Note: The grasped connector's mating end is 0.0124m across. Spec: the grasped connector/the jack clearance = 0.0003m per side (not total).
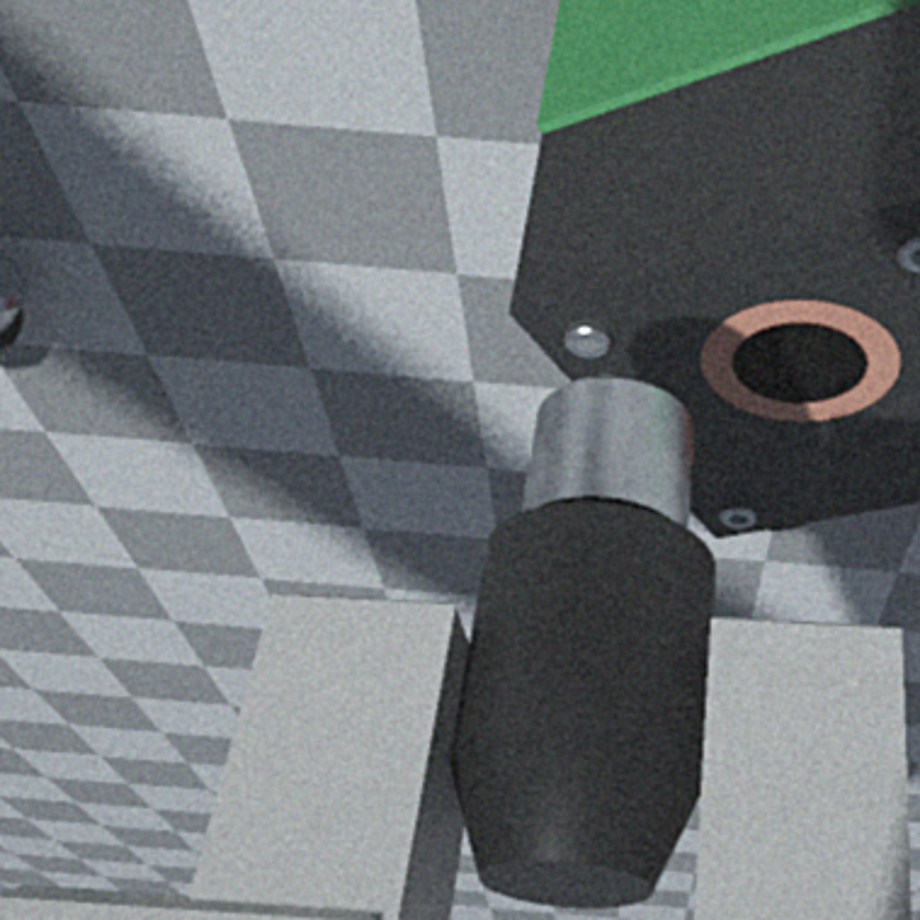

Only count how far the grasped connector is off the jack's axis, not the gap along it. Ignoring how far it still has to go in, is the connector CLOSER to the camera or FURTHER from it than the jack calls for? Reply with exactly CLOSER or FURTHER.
CLOSER
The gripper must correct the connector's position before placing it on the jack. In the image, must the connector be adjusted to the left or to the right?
To the right
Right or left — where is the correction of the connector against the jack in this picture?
Right
